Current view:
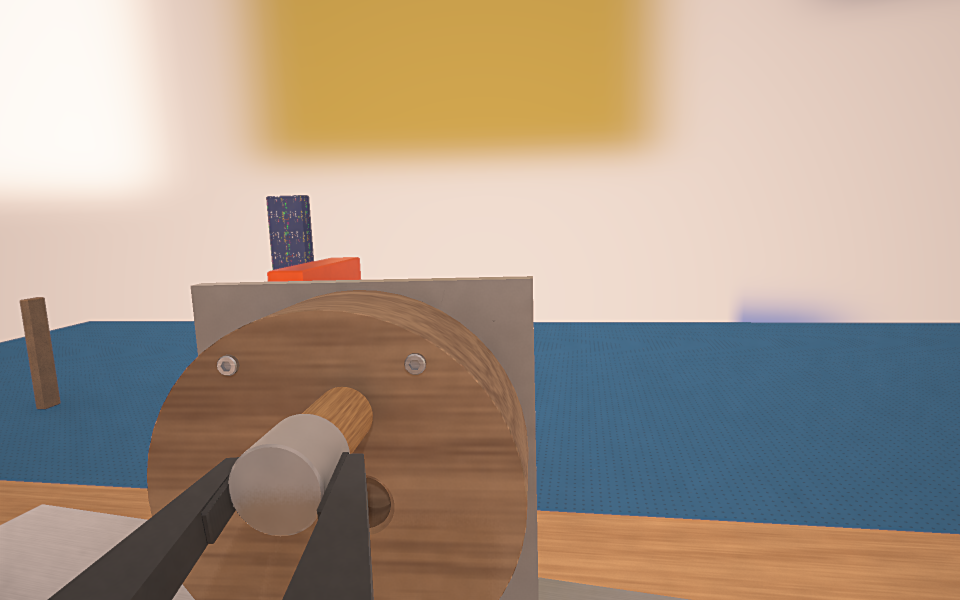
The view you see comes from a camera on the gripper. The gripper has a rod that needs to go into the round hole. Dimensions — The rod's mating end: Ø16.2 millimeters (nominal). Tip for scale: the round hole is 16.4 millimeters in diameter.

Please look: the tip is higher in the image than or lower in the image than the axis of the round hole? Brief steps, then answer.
Tip at [344, 414], round hole at [362, 505]
Gap along the axis ≈ 5.5 mm
Pushed straight in, it lands at [350, 407]
Its miss has a component of 96.9 px up in the image
Scale that way ≈ 3.26 px/mm
Offset = 96.9 / 3.26 = 29.7 mm
Answer: higher
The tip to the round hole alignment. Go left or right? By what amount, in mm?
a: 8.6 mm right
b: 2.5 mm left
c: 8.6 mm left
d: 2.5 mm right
d
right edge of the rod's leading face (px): [372, 415]
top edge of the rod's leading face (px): [343, 386]
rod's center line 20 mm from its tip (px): [317, 444]
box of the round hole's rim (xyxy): [335, 479, 389, 530]
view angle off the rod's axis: 27 degrees
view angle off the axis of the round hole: 33 degrees
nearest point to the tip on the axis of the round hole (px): [356, 515]
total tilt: 0 degrees
